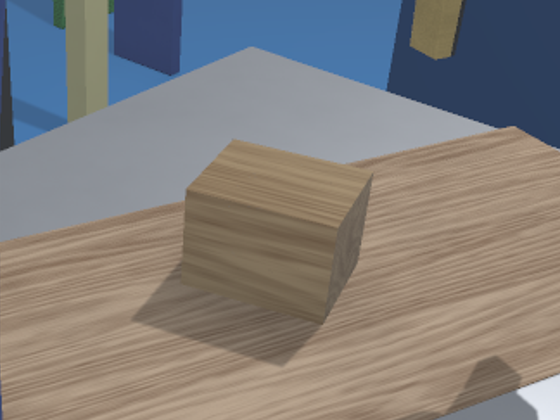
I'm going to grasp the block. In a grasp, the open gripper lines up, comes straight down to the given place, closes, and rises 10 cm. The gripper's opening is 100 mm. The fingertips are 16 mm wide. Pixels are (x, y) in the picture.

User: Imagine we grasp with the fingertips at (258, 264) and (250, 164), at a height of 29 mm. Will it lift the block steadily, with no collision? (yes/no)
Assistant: yes
